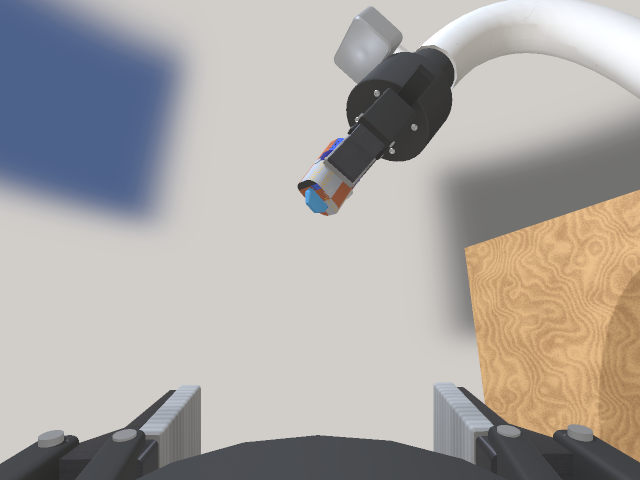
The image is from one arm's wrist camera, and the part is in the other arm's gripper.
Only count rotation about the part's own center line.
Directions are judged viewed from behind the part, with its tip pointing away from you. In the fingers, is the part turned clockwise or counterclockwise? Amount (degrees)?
Counterclockwise, 20°

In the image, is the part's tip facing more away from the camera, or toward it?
Toward

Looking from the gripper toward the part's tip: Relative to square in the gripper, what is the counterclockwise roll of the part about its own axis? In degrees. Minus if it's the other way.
20

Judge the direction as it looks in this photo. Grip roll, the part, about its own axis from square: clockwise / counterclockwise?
Clockwise
